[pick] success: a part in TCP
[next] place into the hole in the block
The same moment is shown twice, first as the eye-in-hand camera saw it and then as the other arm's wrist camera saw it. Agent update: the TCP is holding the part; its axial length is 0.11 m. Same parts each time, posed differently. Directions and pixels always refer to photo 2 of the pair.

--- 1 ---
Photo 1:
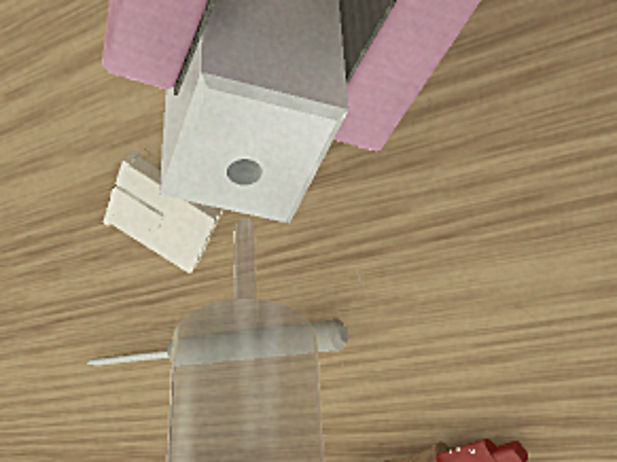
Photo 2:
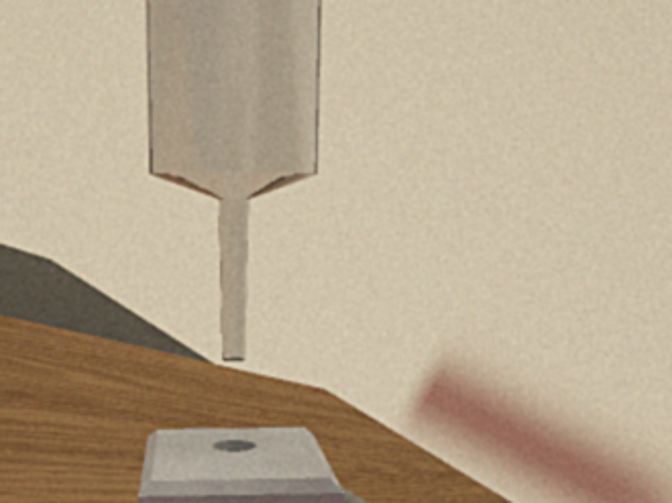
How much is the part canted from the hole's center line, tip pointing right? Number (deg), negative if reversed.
0
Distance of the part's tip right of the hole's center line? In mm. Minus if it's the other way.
0.0
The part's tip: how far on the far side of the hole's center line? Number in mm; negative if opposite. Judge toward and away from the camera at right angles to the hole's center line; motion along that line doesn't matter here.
0.0
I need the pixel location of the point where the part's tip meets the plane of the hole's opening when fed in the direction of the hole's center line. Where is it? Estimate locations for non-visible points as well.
x=234, y=445
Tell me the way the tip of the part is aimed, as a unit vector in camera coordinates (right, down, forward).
[0.00, 0.97, 0.23]

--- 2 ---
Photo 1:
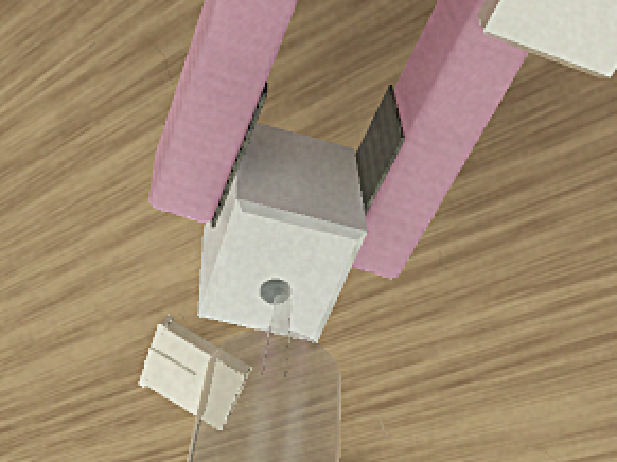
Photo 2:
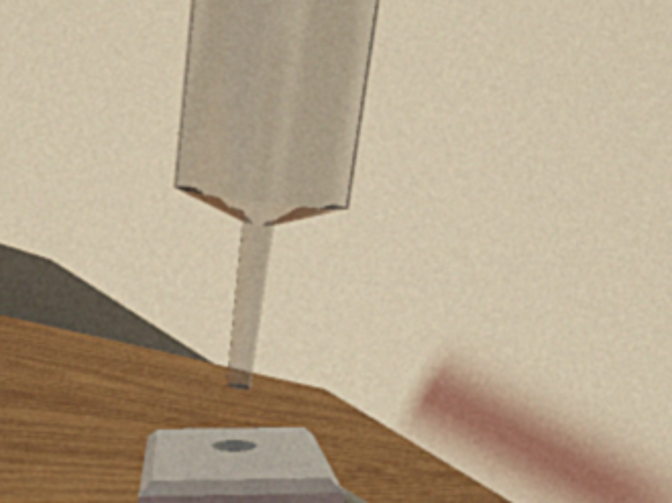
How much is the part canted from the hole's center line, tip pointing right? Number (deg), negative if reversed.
-7
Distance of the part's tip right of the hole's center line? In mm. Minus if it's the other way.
0.6
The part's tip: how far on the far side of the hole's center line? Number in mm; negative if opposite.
-4.8
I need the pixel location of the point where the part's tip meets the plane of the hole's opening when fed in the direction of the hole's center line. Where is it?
x=238, y=455
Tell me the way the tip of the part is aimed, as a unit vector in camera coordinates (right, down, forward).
[-0.12, 0.95, 0.28]

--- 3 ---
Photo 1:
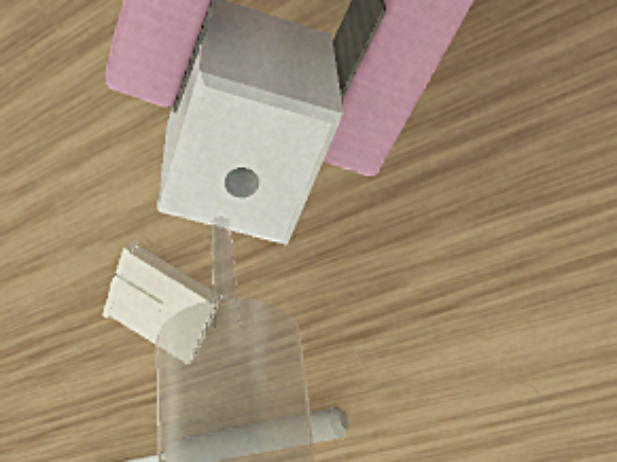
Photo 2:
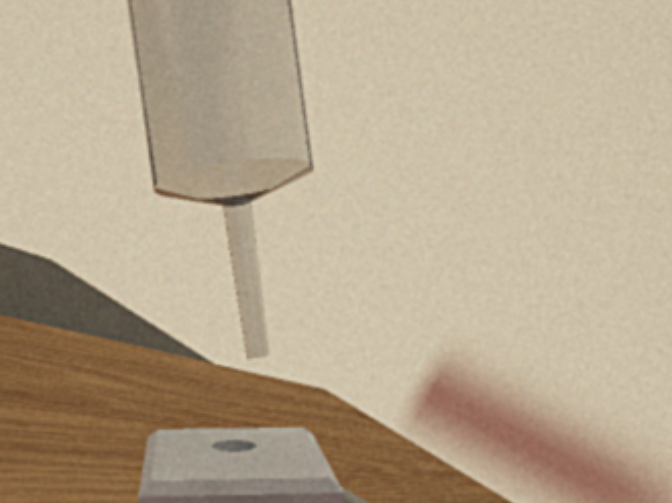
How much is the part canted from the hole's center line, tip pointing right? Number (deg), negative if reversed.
8
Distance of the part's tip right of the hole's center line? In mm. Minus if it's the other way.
3.2
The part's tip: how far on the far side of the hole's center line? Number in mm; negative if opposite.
1.2
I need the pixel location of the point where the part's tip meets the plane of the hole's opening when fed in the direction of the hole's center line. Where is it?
x=257, y=443
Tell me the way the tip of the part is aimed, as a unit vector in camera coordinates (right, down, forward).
[0.14, 0.99, 0.05]

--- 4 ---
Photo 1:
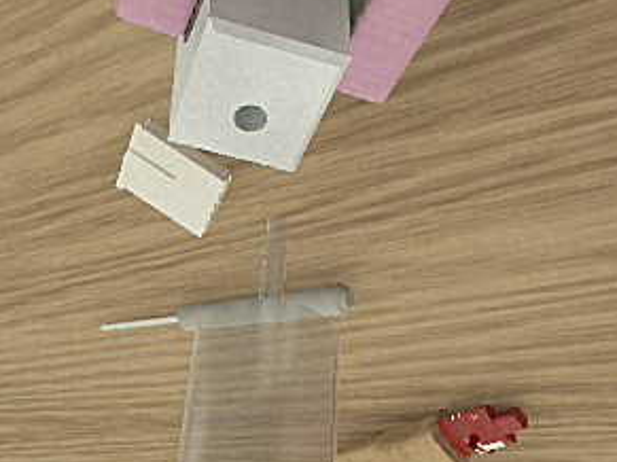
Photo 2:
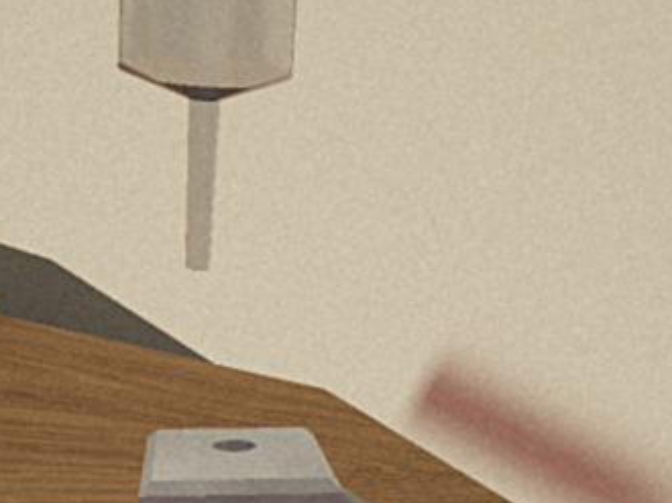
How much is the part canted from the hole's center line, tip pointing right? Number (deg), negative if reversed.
-3
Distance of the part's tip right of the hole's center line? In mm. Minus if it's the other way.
-4.5
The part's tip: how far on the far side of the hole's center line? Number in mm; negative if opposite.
-1.7
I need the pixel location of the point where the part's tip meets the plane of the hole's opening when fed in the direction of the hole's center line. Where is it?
x=199, y=449
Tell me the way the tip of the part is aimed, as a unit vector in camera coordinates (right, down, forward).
[-0.05, 0.98, 0.20]

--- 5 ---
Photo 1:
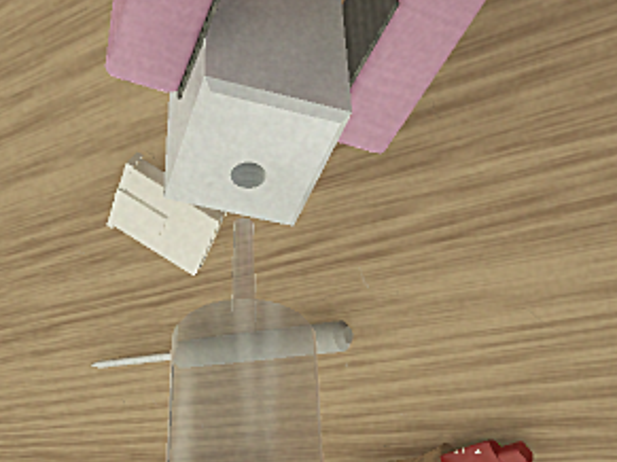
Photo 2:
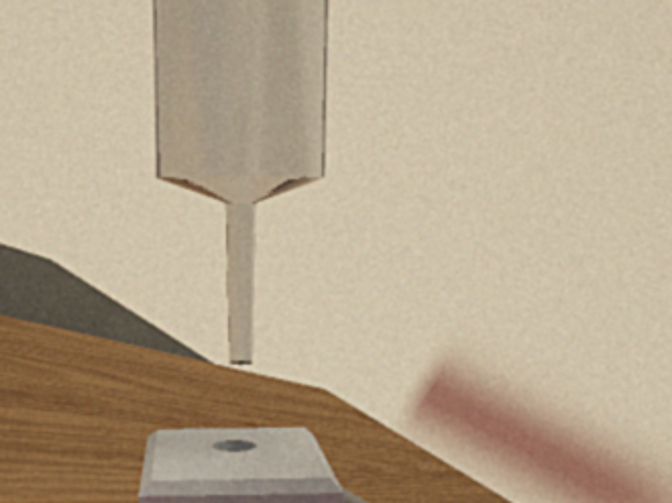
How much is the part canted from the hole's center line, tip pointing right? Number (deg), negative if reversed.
0
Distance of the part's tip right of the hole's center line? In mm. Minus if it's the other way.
0.9
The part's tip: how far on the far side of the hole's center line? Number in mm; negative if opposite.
0.0
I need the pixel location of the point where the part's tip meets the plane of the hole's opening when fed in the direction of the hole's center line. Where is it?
x=240, y=445
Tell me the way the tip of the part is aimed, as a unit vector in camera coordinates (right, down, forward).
[0.00, 0.97, 0.23]

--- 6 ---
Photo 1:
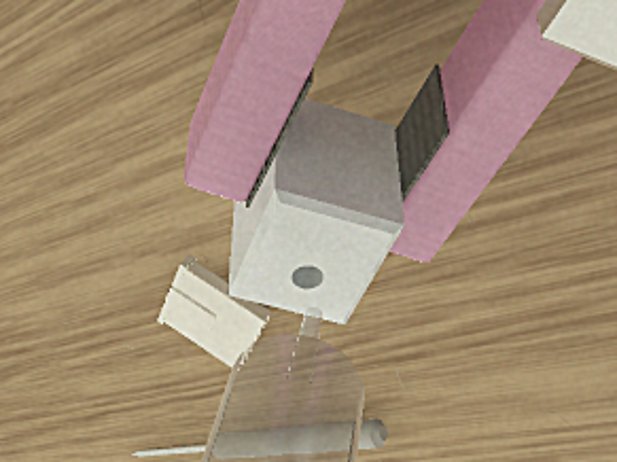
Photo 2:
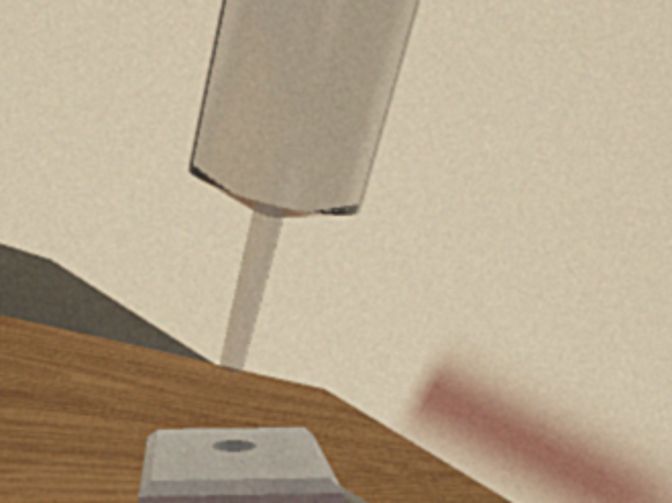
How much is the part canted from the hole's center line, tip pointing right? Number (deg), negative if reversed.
-13
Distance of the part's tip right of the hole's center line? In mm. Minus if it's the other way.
-0.4
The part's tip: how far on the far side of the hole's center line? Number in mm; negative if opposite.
-1.8
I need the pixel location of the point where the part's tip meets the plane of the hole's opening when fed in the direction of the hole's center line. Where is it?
x=231, y=449
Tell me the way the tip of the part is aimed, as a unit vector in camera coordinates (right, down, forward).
[-0.22, 0.89, 0.40]
